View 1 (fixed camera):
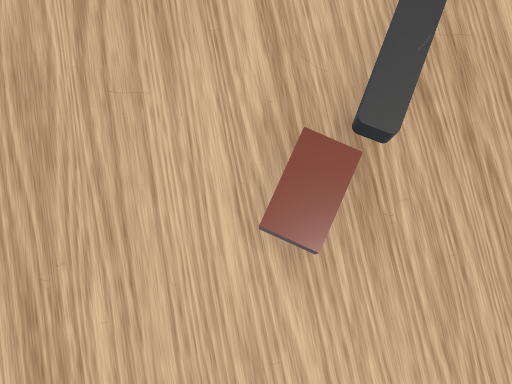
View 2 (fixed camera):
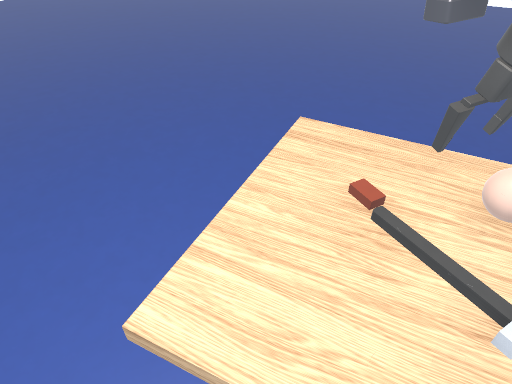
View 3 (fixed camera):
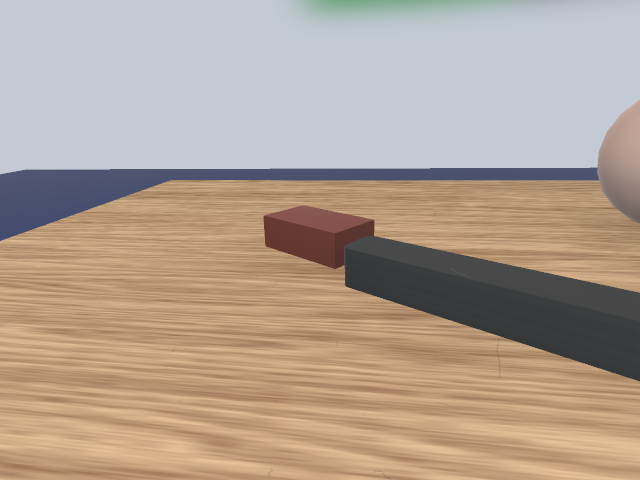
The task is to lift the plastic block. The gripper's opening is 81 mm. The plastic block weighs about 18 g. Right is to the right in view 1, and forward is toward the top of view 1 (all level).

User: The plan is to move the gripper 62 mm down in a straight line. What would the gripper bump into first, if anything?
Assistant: Nothing
